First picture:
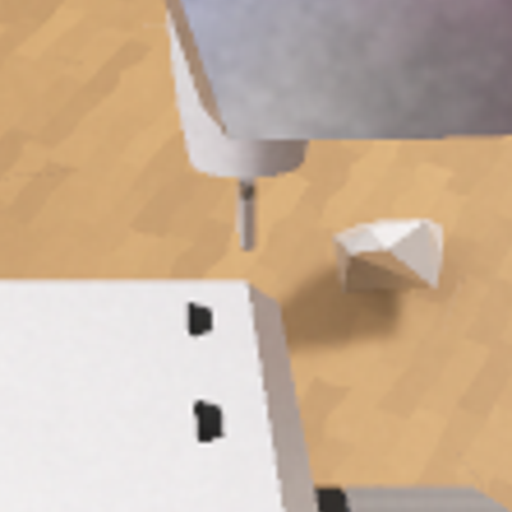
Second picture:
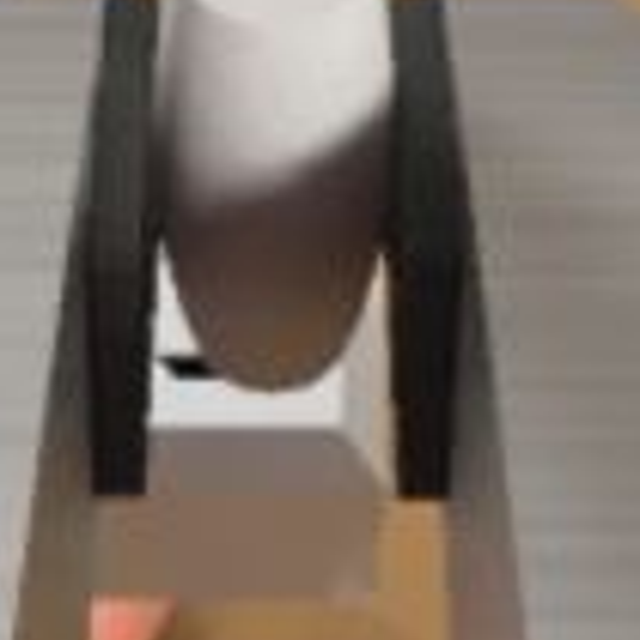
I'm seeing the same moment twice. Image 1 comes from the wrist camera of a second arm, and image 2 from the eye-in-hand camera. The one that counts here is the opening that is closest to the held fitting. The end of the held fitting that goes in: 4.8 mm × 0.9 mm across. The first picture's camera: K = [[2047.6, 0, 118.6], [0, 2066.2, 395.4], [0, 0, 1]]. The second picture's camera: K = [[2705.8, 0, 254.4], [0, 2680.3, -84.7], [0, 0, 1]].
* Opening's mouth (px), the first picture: (199, 319)
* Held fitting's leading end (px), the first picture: (247, 239)
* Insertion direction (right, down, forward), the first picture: [0.00, 0.91, 0.41]
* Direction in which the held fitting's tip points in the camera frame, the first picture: [0.02, 0.91, 0.41]
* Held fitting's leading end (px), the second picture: (271, 381)
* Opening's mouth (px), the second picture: (213, 366)
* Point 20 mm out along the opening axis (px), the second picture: (209, 151)
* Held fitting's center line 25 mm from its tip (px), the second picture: (273, 80)
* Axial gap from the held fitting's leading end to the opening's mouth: 4.1 mm
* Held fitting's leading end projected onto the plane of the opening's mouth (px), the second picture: (271, 421)
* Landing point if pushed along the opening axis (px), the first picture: (245, 302)
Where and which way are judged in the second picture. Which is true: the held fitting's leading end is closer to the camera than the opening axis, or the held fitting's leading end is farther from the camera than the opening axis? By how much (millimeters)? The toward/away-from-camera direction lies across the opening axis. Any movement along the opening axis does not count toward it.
Closer, 3.0 mm
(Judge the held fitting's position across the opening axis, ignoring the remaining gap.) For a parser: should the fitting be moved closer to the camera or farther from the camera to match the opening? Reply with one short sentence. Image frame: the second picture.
It should be moved farther from the camera.
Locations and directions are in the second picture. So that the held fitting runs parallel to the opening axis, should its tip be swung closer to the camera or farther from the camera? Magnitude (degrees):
Farther, 1 deg
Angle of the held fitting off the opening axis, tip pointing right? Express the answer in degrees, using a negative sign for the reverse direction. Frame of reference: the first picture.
1
